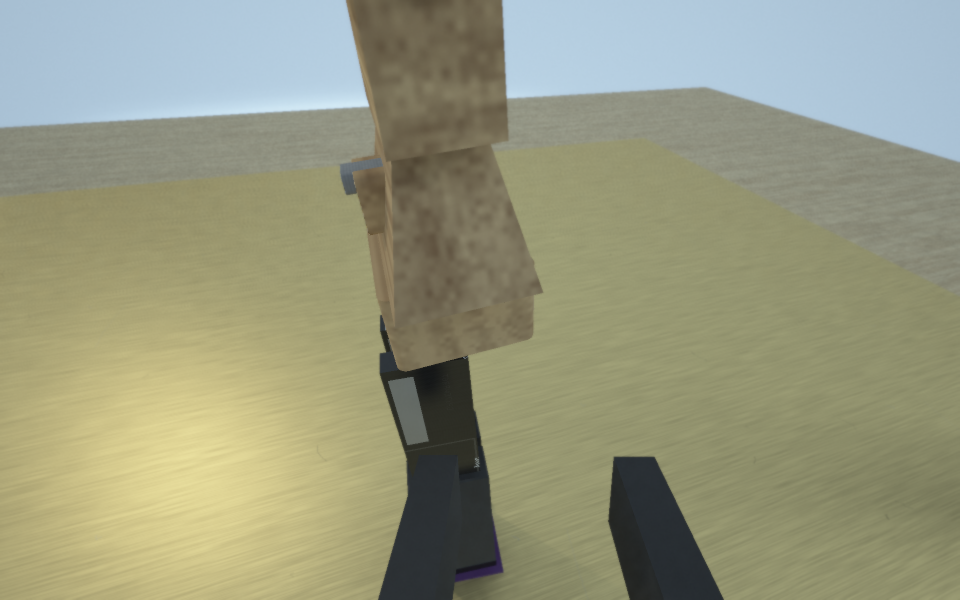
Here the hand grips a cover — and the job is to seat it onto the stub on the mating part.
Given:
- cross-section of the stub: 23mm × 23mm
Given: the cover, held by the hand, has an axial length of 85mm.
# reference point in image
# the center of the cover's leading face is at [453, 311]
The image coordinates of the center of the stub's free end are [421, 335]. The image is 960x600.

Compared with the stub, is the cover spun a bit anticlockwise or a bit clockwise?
anticlockwise

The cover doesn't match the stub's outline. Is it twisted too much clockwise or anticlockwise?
anticlockwise

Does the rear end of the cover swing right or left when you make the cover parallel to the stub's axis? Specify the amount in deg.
right, 1°

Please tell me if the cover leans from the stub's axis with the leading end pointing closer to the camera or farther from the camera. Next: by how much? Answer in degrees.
0°

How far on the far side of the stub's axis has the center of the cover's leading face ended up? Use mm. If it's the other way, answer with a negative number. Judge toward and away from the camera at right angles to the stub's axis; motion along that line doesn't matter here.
-4.1

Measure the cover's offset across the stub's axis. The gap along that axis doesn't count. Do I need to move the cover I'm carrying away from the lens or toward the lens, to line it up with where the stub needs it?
I need to move it away from the lens.

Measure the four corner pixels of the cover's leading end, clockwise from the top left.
[383, 289], [494, 264], [536, 338], [398, 374]

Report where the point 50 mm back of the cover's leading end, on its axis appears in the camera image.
[422, 103]

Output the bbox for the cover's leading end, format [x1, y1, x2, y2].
[383, 264, 536, 374]

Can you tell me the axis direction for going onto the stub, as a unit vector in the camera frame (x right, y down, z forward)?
[0.05, 0.77, 0.63]

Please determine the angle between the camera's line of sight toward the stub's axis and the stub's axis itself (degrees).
47°

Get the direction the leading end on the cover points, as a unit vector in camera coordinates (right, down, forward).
[0.07, 0.77, 0.63]

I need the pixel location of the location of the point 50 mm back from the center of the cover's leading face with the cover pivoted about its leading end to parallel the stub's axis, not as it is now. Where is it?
[426, 102]

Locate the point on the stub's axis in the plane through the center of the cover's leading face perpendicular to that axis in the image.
[415, 307]

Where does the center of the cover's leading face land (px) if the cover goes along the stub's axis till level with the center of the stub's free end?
[456, 339]
